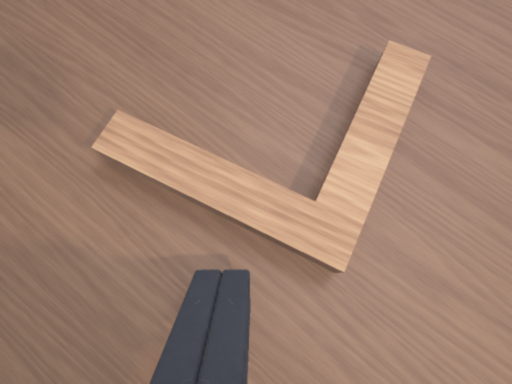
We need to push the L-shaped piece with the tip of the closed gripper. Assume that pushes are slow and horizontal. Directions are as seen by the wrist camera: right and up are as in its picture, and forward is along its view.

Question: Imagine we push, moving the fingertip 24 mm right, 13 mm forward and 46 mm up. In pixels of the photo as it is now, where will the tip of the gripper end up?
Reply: (268, 198)

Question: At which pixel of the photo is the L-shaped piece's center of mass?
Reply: (289, 163)

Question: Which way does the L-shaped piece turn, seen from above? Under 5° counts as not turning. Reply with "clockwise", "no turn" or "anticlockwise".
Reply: no turn

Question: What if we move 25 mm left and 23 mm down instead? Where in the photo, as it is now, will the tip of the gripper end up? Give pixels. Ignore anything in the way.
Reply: (174, 336)
